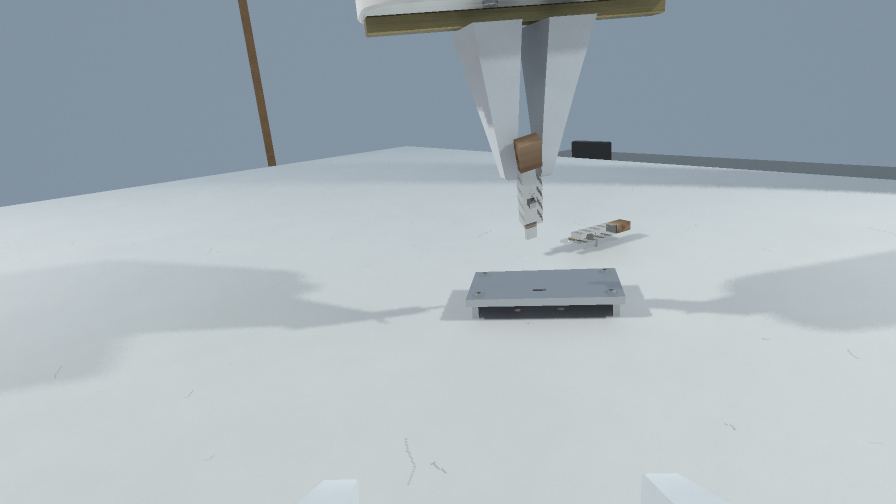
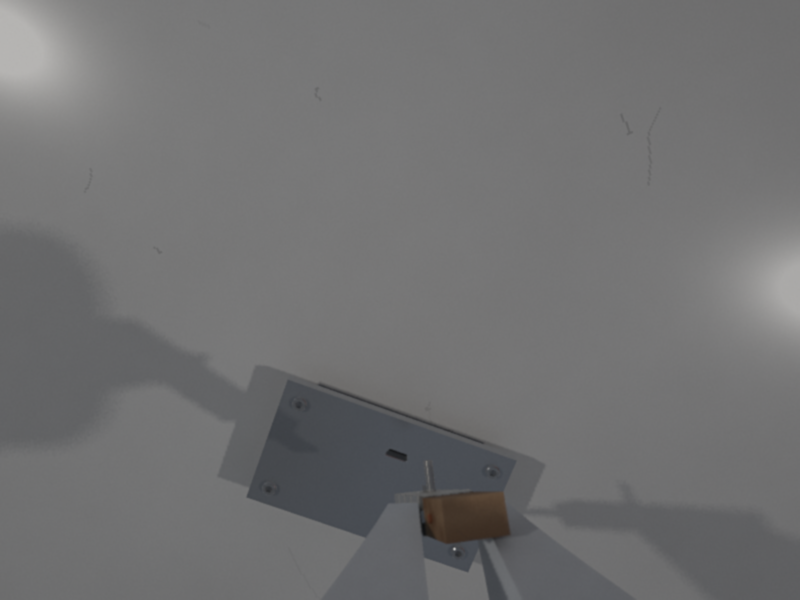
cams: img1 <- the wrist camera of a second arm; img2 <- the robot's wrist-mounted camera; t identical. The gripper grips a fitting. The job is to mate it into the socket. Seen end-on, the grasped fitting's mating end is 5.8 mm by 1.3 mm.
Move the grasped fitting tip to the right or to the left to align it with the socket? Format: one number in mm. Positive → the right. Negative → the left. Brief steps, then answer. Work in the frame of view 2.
Leading end at (407, 505), socket at (397, 455)
Gap along the axis ≈ 25.3 mm
Pushed straight in, it lands at (405, 456)
Its miss has a component of 8.1 px to the right
Scale that way ≈ 3.46 px/mm
Offset = 8.1 / 3.46 = 2.3 mm
=> -2.3
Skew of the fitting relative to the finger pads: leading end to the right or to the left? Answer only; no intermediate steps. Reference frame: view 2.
left
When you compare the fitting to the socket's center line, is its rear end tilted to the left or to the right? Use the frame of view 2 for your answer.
right
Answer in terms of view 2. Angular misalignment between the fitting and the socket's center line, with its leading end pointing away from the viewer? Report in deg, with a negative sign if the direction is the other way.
30
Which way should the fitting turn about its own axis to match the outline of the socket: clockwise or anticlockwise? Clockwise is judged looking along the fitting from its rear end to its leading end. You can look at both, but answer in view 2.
clockwise
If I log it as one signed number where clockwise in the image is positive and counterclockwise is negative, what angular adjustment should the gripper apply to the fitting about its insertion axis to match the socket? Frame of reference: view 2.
24°
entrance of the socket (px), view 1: (539, 289)
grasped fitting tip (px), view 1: (531, 237)
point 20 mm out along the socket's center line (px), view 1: (537, 248)
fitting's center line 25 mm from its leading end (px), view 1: (529, 196)
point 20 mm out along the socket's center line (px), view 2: (397, 492)
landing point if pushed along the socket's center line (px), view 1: (534, 290)
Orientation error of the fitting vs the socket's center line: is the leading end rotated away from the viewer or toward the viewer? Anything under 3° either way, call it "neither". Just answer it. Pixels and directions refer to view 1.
away
